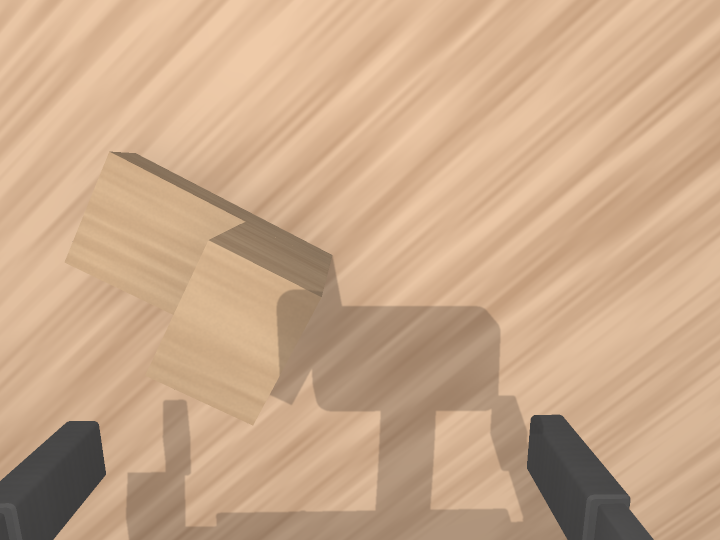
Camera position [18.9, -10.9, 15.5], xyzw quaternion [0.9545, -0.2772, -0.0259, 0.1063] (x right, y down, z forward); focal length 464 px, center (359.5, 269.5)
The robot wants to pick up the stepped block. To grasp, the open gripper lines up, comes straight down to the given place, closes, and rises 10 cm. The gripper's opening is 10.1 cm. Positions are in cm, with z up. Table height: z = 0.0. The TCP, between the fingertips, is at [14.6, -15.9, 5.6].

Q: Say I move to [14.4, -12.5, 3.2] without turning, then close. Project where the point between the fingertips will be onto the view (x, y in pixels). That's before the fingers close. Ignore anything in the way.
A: [249, 307]

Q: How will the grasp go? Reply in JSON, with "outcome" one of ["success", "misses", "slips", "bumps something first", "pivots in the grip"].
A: {"outcome": "success"}

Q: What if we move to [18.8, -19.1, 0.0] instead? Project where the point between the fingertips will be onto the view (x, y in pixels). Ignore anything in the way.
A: [475, 366]

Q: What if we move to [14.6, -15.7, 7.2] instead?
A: [305, 482]
